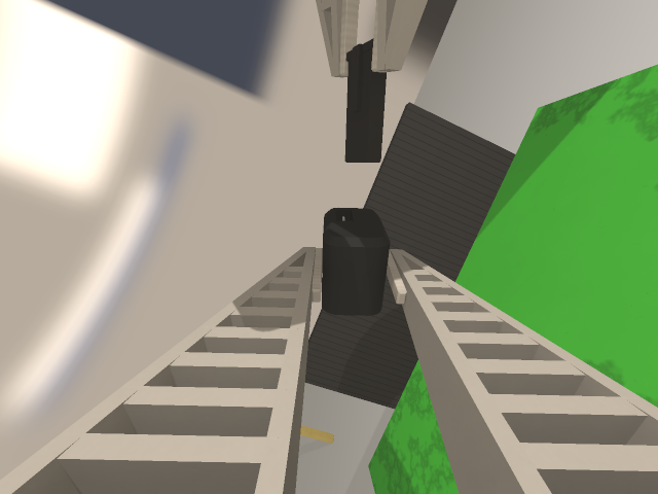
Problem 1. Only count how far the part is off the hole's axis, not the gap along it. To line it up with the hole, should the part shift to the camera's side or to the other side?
the other side
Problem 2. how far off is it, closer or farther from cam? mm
closer, 6.9 mm
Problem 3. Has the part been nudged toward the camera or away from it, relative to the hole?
Toward it
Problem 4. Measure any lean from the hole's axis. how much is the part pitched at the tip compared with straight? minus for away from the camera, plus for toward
+10.0°
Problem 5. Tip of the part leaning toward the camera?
Yes
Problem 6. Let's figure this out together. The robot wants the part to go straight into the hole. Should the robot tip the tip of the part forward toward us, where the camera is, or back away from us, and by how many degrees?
Back away from us, 10.0 degrees.
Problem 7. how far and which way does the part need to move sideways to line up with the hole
4.7 mm left
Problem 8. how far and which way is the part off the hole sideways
4.7 mm right
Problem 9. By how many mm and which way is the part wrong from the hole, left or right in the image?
4.7 mm right
